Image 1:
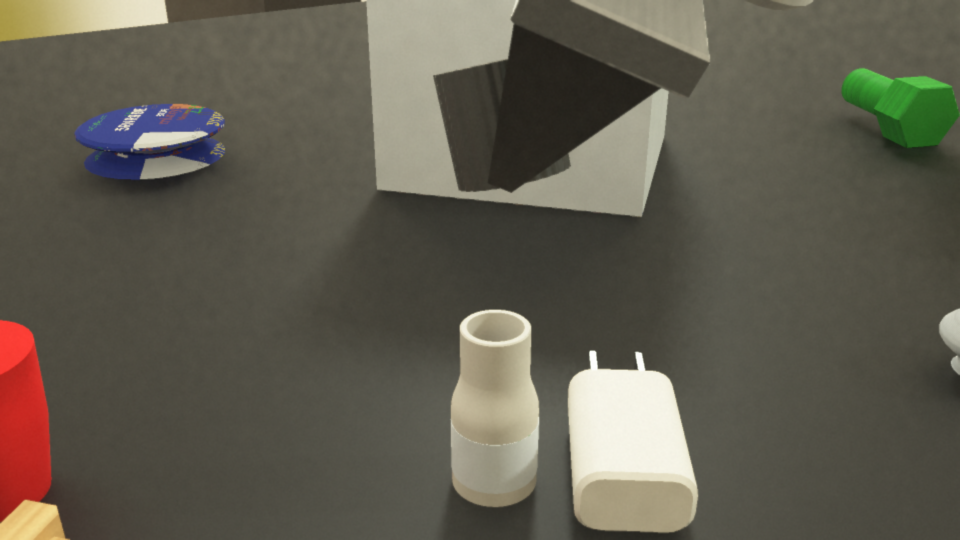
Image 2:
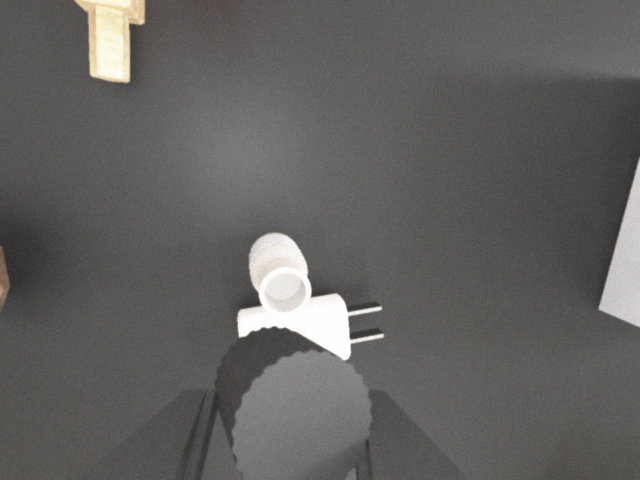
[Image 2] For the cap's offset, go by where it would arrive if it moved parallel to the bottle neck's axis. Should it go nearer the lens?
Yes
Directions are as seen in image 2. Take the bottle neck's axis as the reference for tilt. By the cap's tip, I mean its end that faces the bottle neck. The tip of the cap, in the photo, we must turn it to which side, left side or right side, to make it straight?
right
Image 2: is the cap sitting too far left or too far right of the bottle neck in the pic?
too far left
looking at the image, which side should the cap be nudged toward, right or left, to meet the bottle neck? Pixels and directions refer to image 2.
right
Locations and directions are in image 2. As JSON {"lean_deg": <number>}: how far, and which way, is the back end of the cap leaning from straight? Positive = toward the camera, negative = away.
{"lean_deg": 12}
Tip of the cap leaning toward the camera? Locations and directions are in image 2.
No
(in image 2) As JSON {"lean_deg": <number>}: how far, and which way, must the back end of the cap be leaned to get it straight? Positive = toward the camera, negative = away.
{"lean_deg": -12}
